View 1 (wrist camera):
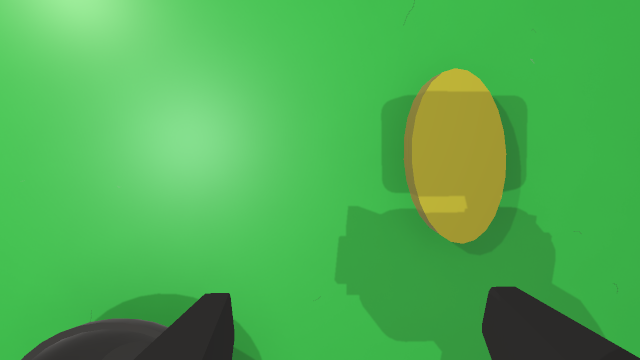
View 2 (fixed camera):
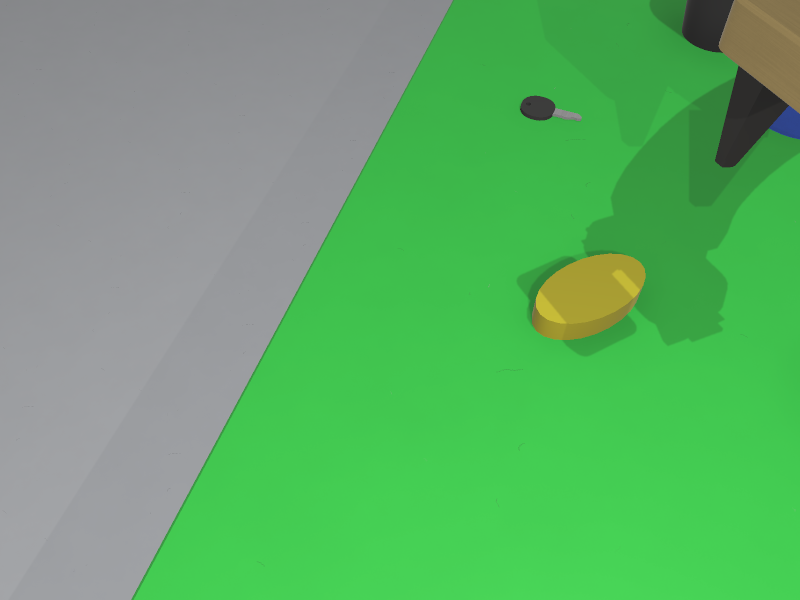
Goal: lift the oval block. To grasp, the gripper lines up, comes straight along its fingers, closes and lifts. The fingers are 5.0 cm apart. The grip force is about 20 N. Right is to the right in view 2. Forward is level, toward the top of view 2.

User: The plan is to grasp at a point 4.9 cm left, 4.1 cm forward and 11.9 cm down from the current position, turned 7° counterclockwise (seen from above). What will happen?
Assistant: It's held firmly, and lifts cleanly.
